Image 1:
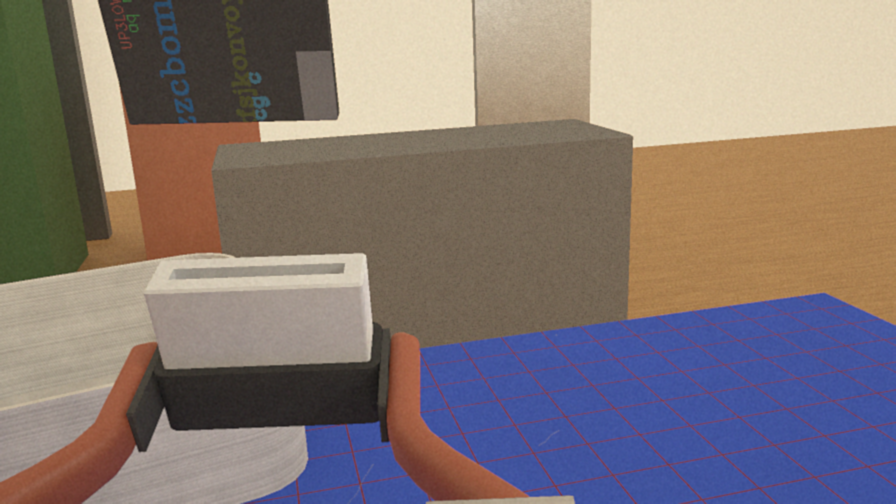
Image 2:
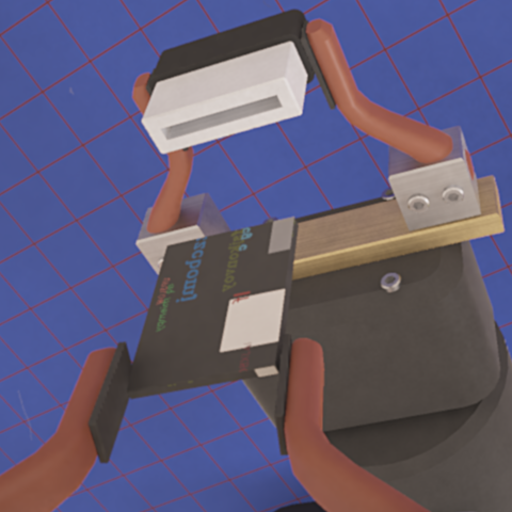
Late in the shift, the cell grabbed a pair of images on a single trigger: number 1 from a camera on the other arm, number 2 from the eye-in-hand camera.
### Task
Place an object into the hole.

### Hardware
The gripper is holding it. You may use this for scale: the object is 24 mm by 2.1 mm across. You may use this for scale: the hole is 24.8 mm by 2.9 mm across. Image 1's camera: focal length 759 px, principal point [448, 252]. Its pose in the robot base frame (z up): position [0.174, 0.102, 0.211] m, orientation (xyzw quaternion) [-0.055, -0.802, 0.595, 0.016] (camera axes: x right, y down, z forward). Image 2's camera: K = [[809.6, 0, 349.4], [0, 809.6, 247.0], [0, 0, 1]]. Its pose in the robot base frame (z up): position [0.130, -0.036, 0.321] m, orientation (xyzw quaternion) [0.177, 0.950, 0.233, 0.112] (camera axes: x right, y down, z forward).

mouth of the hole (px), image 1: [257, 271]
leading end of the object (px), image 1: [235, 119]
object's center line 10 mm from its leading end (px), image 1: [220, 33]
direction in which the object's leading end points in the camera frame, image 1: [0.02, 0.85, 0.53]
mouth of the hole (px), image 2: [220, 118]
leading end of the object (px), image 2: [232, 234]
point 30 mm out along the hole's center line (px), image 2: [192, 220]
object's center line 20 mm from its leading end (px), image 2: [213, 321]
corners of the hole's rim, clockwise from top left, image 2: [160, 128], [277, 94], [283, 107], [167, 140]
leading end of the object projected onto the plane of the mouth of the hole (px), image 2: [251, 147]
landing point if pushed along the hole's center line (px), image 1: [268, 302]
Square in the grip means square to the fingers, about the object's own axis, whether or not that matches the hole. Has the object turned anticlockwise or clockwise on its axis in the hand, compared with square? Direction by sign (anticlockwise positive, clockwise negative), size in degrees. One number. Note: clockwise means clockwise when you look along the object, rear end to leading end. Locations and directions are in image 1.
14.9
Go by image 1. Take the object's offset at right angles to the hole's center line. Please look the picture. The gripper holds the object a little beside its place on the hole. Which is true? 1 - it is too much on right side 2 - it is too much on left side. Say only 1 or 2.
1
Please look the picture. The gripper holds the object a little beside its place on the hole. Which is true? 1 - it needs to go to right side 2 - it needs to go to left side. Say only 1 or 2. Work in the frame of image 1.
2
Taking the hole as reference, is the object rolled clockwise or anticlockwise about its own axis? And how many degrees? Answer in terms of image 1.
1.6 degrees clockwise
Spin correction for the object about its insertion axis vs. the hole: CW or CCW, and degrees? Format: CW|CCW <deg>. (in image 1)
CCW 1.6
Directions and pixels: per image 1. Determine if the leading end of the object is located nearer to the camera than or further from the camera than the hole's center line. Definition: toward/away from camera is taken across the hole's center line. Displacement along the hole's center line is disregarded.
nearer
